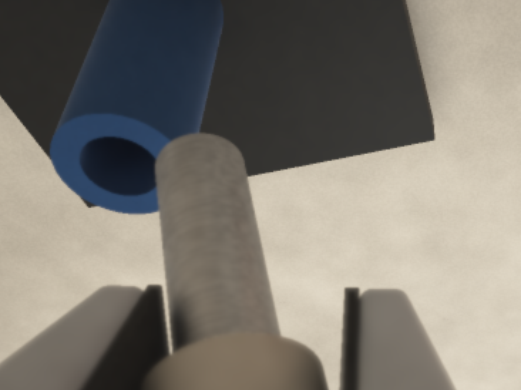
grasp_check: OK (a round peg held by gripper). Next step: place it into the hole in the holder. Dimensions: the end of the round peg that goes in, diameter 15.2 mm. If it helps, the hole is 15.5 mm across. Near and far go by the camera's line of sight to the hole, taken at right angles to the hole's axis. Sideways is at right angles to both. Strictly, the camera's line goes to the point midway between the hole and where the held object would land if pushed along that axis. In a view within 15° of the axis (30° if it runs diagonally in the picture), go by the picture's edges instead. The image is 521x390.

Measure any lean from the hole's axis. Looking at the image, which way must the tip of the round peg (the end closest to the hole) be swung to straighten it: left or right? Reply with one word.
right
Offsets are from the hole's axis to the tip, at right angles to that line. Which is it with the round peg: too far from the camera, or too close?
Too close to the camera, 18.3 mm.
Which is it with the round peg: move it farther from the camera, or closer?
Move it farther from the camera, 18.3 mm.
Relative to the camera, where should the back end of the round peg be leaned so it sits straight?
Away from the camera
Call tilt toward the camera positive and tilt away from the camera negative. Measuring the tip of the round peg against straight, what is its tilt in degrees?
-6.1°
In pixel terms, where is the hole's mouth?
(120, 167)
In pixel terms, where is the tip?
(199, 161)
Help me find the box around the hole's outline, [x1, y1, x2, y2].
[79, 136, 160, 195]
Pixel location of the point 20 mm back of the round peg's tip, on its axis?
(211, 241)
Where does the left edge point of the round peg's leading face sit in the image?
(167, 155)
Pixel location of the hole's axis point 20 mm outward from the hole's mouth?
(97, 241)
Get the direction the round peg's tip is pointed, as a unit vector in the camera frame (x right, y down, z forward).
[-0.26, -0.76, 0.60]
